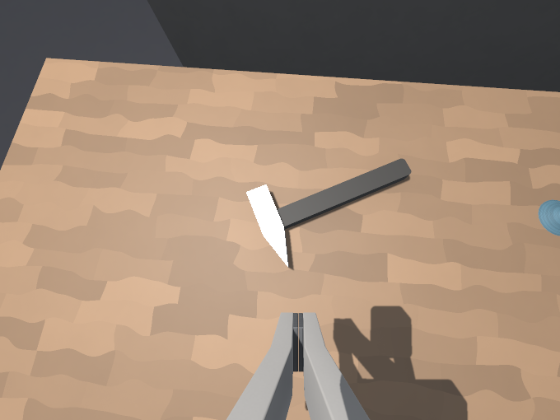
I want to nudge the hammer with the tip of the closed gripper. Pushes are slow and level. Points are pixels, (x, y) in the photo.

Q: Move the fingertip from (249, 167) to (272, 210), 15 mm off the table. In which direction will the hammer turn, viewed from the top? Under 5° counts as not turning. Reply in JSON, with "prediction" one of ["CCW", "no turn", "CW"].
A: {"prediction": "no turn"}
